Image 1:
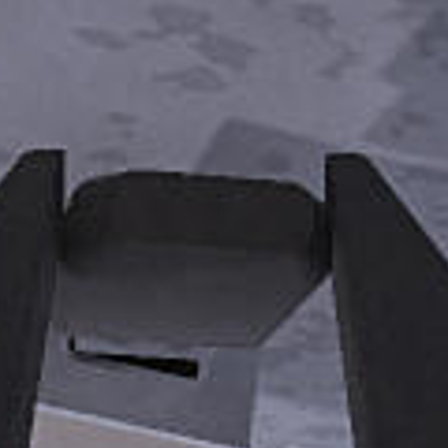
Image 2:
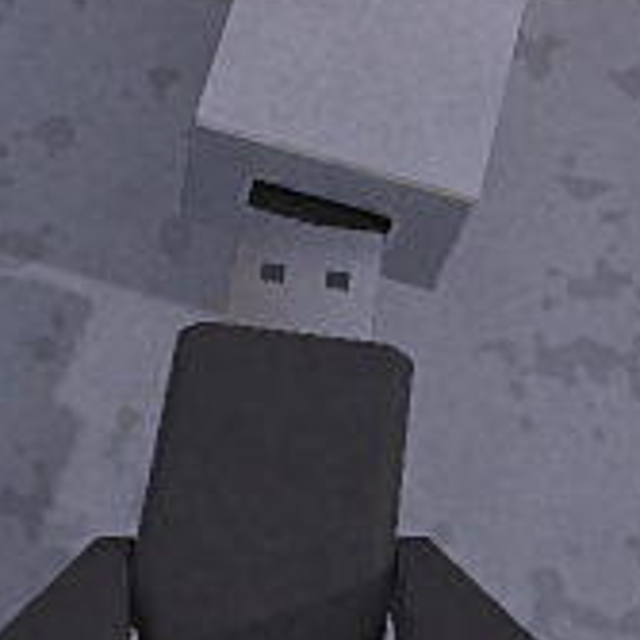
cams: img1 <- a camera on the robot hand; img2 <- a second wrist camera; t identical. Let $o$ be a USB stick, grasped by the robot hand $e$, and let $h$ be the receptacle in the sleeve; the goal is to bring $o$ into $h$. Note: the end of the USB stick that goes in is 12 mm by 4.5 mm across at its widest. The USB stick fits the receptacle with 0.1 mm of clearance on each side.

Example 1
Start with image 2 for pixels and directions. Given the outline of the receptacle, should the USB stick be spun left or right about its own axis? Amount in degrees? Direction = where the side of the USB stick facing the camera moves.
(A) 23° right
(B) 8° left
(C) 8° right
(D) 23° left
C

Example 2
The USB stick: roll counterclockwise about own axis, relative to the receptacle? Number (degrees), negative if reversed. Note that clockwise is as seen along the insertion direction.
8

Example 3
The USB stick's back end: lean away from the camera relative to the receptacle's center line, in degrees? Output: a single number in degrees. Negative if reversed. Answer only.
-8

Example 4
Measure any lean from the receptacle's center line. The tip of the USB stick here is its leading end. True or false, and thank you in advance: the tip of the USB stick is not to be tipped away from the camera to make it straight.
True

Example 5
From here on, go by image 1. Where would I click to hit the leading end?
(143, 331)

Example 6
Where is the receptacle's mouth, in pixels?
(136, 341)

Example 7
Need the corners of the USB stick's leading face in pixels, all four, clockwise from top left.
(78, 302), (210, 311), (209, 361), (75, 351)

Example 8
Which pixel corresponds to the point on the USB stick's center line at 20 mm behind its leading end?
(173, 281)

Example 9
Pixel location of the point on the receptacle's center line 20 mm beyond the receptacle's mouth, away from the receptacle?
(194, 264)

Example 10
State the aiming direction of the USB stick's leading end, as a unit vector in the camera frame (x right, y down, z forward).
[-0.13, 0.31, 0.94]

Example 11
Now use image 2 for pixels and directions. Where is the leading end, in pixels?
(311, 239)

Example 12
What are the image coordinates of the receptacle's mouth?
(319, 211)

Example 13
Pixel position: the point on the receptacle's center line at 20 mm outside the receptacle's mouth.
(260, 418)

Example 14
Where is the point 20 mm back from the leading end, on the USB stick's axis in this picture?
(281, 439)

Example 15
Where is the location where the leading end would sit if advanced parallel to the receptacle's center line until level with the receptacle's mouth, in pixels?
(319, 211)

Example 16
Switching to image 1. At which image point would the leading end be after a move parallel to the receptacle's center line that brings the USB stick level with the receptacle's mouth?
(136, 341)
